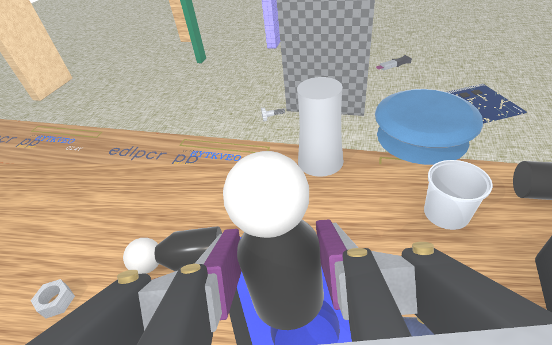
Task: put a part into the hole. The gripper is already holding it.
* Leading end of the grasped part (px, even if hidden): (288, 295)
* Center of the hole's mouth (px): (304, 326)
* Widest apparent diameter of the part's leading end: 68 px
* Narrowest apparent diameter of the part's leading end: 62 px
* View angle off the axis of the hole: 22°
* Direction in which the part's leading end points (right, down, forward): [0.14, 0.77, 0.62]
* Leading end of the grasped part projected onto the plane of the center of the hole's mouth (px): (291, 314)
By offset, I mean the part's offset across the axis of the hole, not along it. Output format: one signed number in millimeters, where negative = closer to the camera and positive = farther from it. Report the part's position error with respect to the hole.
5.6
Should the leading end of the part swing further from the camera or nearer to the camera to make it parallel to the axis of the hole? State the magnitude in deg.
Further, 4°
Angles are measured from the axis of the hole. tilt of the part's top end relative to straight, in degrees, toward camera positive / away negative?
-4°
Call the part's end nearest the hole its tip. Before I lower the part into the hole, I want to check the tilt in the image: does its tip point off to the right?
Yes
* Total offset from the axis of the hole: 7.4 mm
